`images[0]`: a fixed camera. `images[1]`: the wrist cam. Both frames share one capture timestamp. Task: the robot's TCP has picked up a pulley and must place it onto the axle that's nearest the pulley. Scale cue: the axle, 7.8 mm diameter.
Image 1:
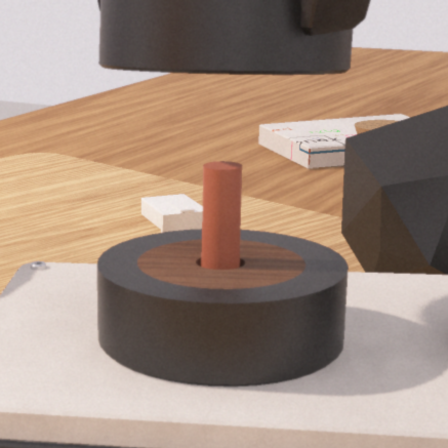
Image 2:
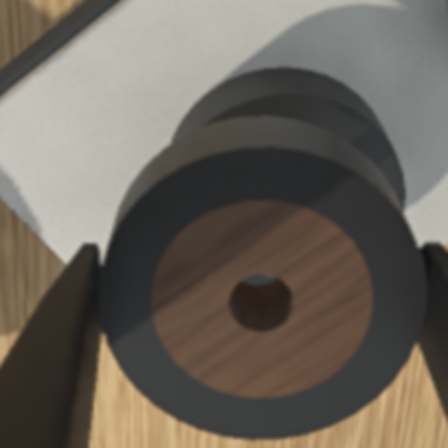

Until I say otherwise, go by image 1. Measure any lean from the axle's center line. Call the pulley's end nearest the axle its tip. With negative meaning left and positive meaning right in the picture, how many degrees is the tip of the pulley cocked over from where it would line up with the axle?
-2°

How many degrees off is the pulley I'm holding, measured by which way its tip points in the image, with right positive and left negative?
-2°

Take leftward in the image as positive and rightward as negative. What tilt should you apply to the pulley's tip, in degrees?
-2°

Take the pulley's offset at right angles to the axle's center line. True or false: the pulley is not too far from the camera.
False

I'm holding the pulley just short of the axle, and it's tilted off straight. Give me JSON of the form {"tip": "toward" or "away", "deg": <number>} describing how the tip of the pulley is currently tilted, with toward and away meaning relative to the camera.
{"tip": "toward", "deg": 6}

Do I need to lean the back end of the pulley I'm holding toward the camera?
Yes.
